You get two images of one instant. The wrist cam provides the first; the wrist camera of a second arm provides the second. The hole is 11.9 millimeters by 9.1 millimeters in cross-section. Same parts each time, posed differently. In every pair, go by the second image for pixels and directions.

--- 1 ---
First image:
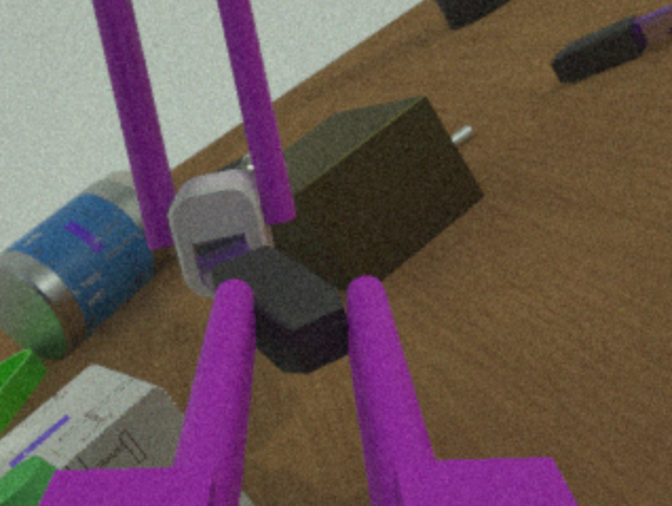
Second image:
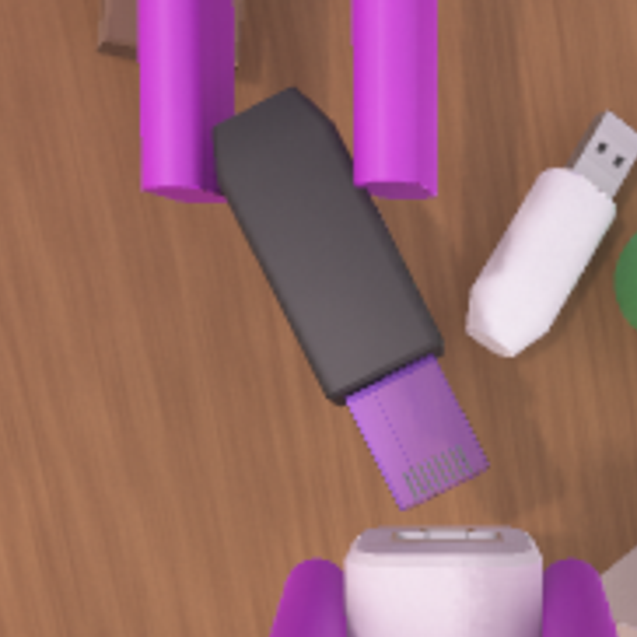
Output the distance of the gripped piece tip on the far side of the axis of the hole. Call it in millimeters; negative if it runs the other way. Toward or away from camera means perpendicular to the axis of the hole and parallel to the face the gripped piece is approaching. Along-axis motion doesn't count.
0

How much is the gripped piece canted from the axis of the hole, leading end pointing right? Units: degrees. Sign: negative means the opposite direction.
+26.8

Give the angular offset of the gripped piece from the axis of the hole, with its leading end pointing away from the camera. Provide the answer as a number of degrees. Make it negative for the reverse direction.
-7.0

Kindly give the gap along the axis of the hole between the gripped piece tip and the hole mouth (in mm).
6 mm

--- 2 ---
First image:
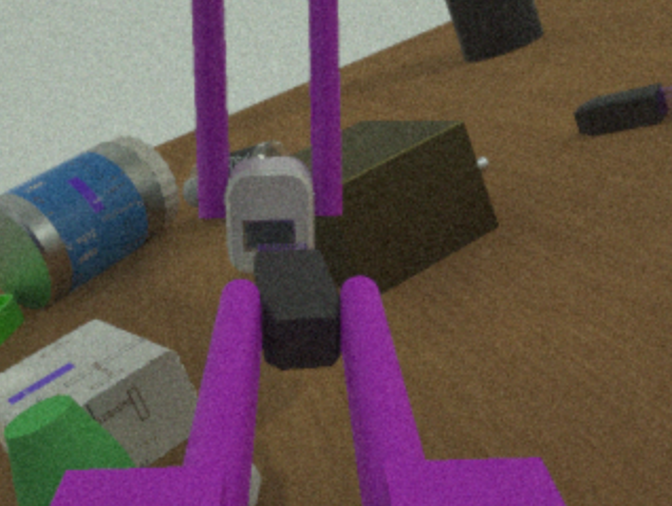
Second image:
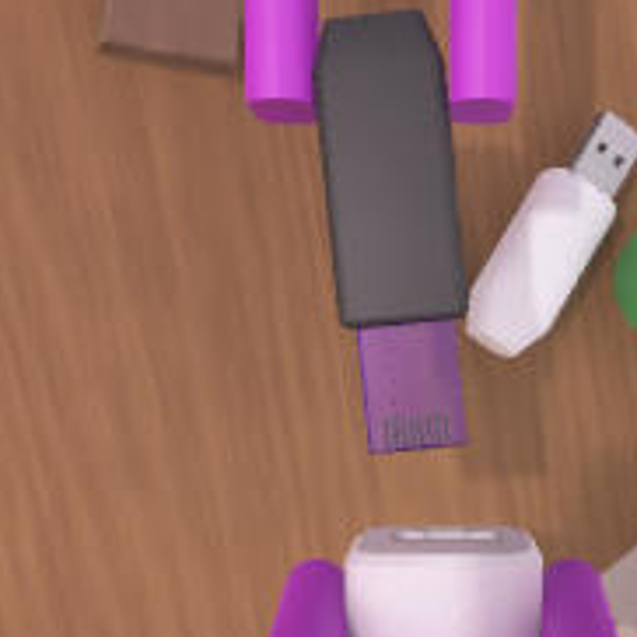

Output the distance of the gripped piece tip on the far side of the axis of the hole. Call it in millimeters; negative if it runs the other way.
+2

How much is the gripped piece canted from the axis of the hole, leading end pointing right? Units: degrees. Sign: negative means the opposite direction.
+5.9

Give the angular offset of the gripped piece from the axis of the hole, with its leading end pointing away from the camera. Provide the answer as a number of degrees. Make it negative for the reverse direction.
-0.5

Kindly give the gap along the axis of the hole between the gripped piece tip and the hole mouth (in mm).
10 mm

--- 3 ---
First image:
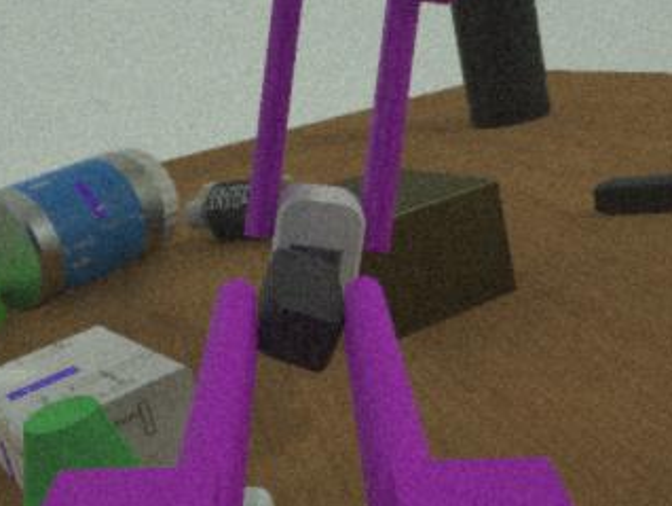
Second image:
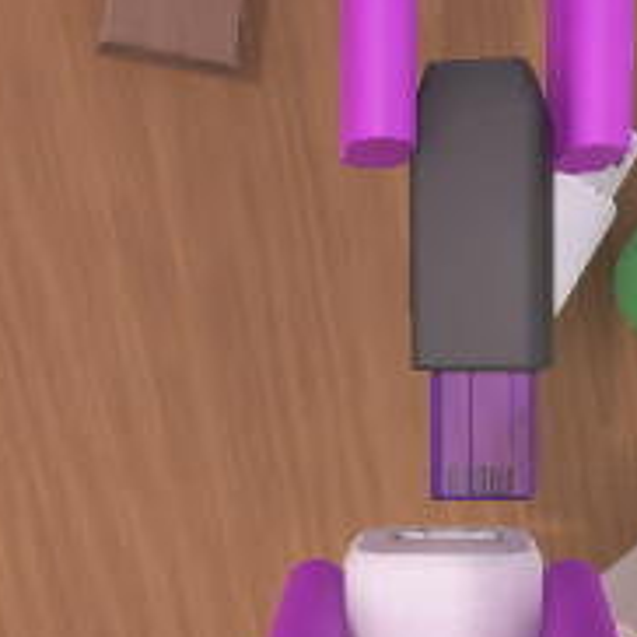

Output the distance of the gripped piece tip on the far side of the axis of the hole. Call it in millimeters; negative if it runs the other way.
0

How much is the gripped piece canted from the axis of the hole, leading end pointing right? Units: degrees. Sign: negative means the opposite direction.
+0.5

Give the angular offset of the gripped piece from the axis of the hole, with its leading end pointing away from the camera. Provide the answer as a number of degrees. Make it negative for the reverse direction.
0.0

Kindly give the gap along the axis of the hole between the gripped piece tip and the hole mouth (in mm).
5 mm

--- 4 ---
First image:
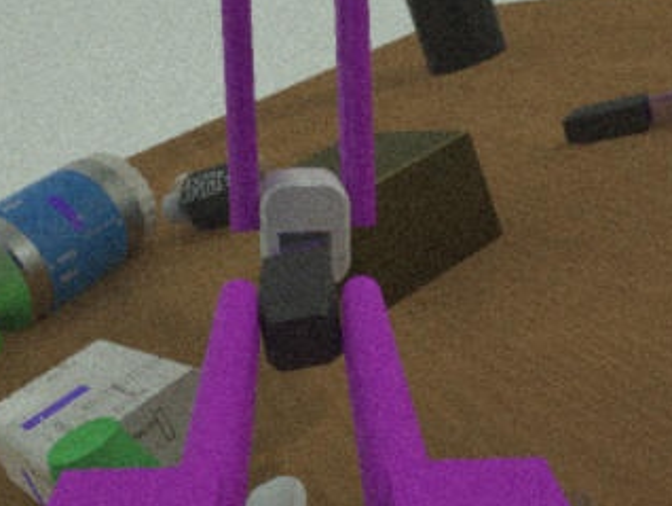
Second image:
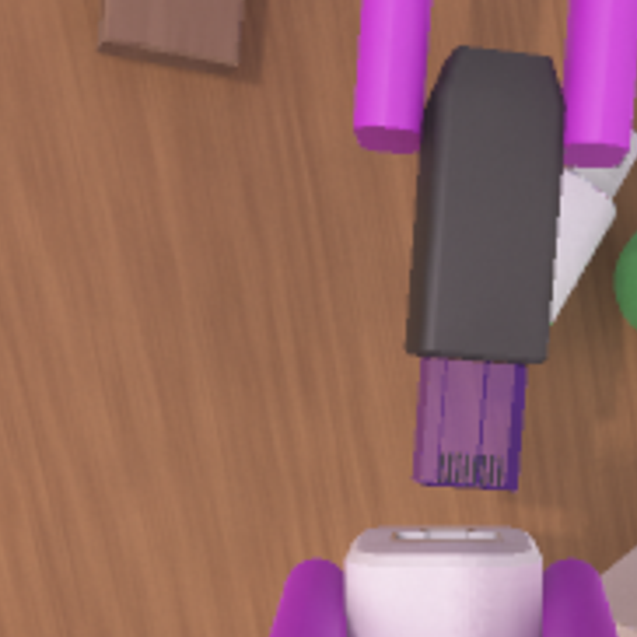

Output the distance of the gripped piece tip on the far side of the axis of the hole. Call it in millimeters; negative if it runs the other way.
+1

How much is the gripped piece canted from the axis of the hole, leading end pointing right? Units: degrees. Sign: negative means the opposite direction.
-4.3

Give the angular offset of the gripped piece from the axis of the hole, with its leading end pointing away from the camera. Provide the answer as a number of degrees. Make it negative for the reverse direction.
-1.1

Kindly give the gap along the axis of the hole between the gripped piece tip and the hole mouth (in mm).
6 mm

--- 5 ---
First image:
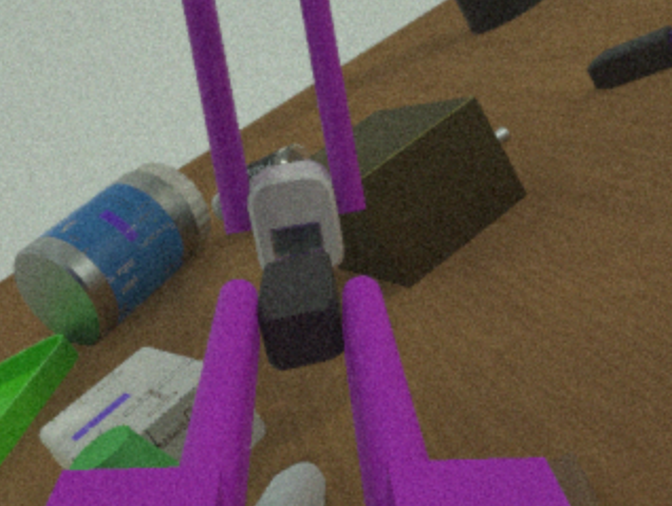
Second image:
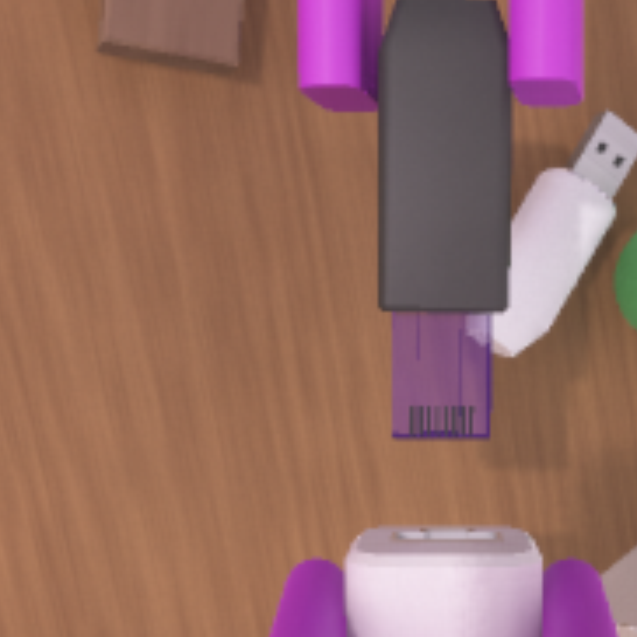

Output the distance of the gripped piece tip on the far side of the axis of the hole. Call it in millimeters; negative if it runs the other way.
+3

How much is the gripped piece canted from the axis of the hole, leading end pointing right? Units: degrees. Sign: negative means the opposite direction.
-0.6

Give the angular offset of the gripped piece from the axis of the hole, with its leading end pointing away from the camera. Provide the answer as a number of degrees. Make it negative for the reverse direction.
+3.6

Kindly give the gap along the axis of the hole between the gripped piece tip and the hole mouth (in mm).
12 mm

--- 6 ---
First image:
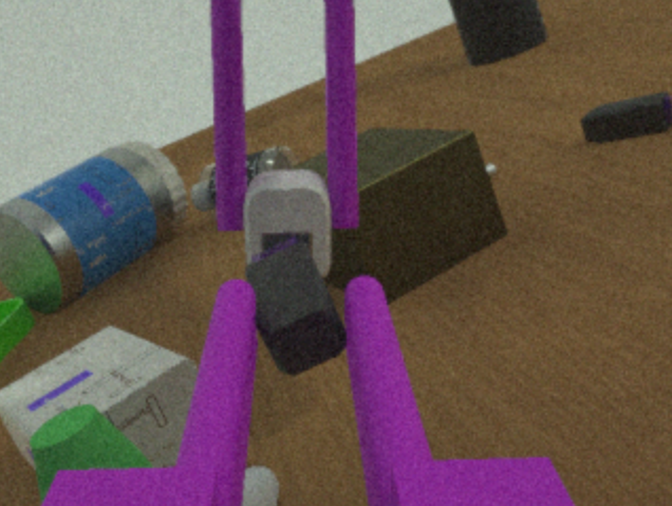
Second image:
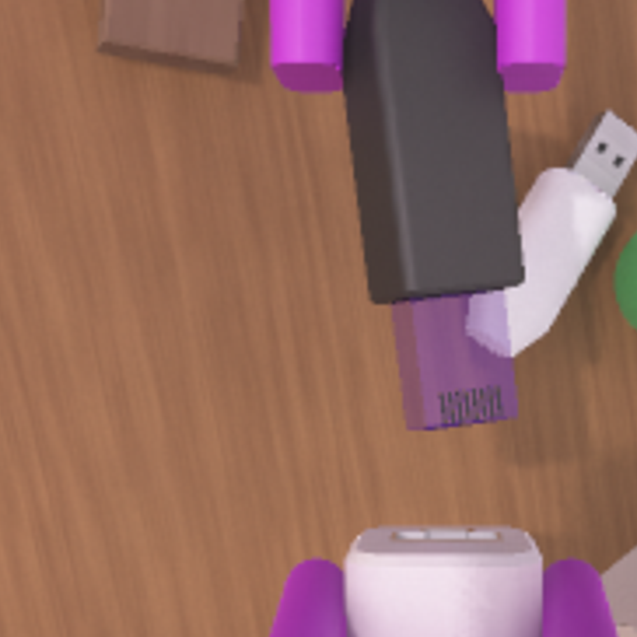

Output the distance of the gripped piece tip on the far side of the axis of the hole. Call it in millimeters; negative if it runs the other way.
-2

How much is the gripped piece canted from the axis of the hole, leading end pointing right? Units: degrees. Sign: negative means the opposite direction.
+6.9

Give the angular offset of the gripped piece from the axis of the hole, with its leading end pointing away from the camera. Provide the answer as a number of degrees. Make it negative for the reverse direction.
+0.2

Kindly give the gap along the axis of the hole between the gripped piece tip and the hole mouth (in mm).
13 mm
